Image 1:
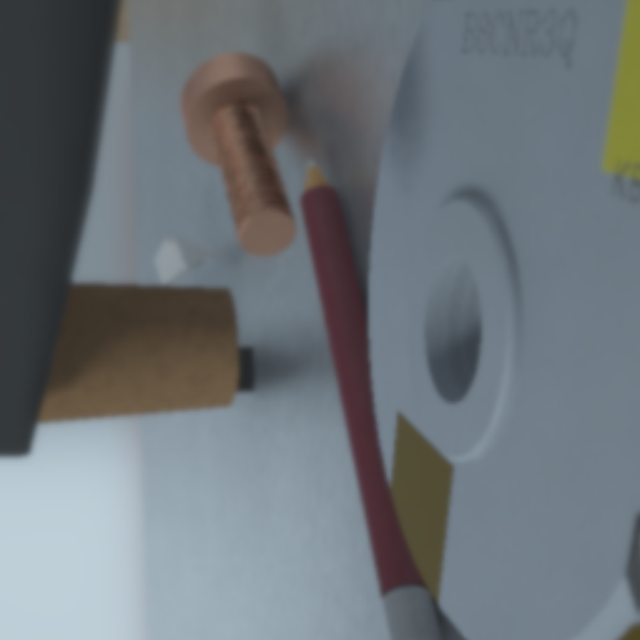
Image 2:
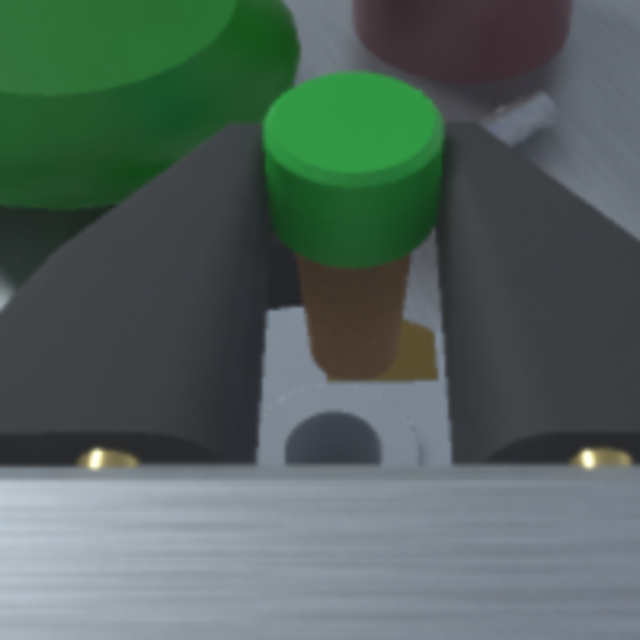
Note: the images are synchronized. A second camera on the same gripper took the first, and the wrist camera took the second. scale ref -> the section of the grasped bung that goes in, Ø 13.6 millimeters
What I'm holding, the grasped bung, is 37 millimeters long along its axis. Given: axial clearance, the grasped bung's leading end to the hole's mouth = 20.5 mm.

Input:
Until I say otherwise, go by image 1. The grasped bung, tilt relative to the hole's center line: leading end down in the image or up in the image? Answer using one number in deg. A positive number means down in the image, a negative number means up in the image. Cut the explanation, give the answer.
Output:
0
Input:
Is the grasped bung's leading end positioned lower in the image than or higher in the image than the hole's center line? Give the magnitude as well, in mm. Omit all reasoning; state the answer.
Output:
Lower, 1 mm
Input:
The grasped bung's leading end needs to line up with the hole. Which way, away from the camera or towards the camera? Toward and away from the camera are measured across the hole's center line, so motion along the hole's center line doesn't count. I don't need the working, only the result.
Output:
Towards
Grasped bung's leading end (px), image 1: (227, 347)
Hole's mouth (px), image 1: (451, 330)
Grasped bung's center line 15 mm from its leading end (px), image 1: (71, 351)
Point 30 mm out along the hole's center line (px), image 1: (132, 338)
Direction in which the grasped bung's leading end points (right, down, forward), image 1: [1.00, -0.03, 0.05]
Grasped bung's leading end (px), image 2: (354, 346)
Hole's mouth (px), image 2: (333, 451)
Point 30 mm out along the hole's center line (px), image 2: (329, 308)
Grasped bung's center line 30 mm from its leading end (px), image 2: (353, 169)
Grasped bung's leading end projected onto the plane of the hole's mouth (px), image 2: (354, 439)
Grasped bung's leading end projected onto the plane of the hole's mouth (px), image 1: (437, 342)
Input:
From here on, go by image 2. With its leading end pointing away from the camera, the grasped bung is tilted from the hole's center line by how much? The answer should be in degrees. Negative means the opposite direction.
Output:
0
